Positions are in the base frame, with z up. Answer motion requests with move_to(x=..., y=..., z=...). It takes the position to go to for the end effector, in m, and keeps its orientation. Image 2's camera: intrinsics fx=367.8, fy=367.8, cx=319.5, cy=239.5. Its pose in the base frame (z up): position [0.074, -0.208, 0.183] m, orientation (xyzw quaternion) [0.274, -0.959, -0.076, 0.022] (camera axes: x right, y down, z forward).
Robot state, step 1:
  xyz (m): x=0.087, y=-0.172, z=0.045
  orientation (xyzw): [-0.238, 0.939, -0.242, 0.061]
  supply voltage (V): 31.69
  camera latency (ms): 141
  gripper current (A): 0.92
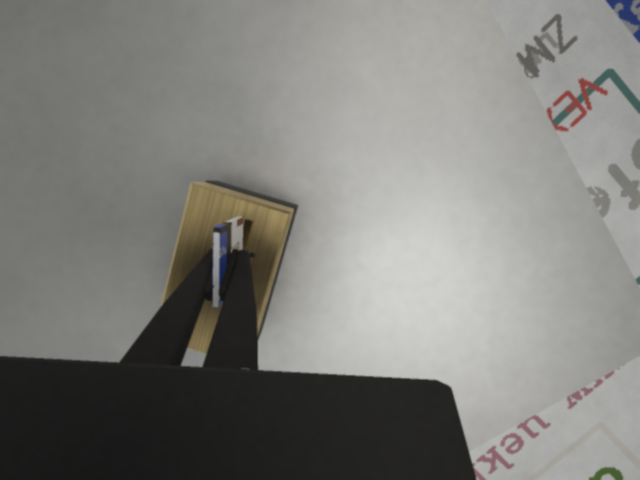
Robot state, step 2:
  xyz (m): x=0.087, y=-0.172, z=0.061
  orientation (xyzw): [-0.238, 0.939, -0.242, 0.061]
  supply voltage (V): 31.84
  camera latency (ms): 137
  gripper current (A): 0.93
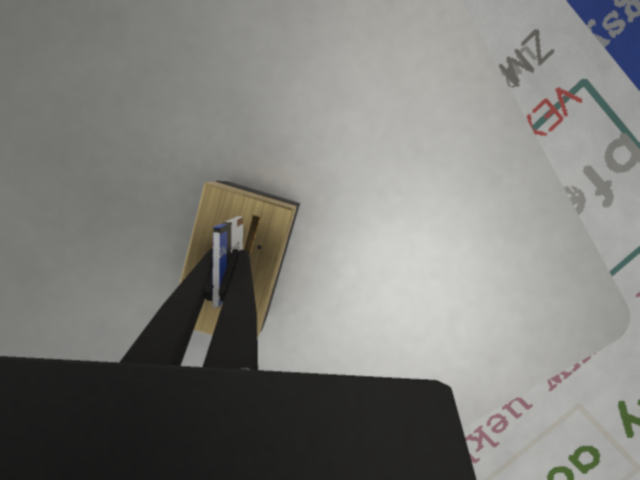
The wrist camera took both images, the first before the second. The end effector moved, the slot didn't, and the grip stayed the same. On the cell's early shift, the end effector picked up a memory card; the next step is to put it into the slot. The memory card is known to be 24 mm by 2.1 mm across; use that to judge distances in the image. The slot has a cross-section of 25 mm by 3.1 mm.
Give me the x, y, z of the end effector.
x=0.087, y=-0.172, z=0.061

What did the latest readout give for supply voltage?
31.84 V
